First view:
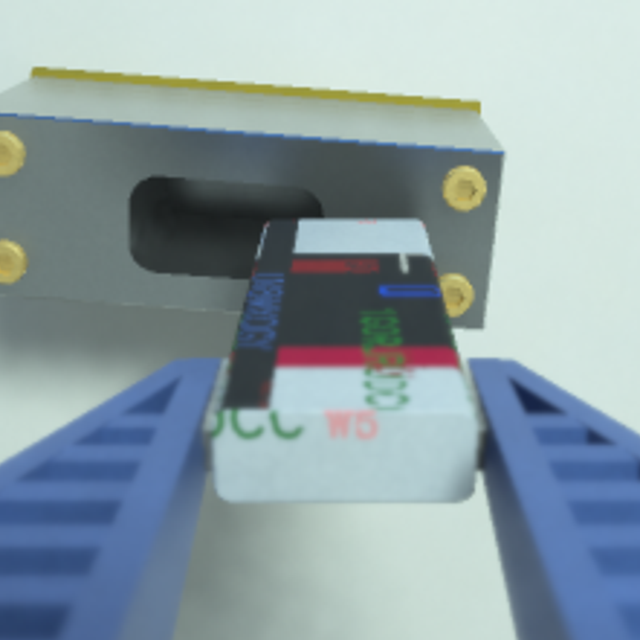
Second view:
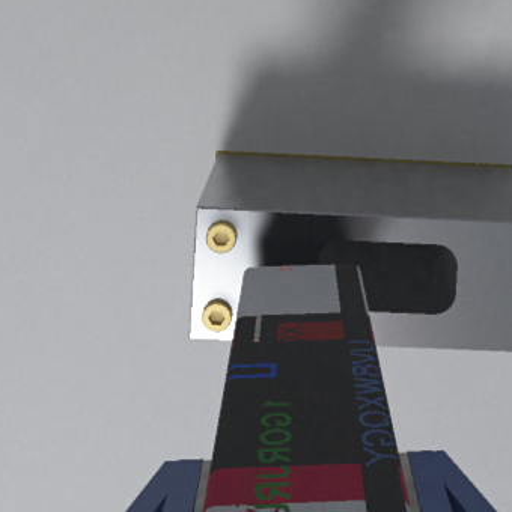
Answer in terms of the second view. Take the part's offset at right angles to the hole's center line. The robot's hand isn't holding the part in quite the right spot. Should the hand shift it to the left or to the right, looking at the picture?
It should shift it to the right.
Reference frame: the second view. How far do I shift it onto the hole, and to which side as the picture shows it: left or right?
17 mm to the right
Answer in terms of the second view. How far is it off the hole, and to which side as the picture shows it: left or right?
17 mm to the left
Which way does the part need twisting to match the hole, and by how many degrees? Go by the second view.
Clockwise, 4°
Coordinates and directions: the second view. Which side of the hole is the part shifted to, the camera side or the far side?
The camera side, 4 mm.
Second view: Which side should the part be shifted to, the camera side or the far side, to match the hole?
The far side, 4 mm.
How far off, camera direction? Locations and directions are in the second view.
4 mm too close to the camera.
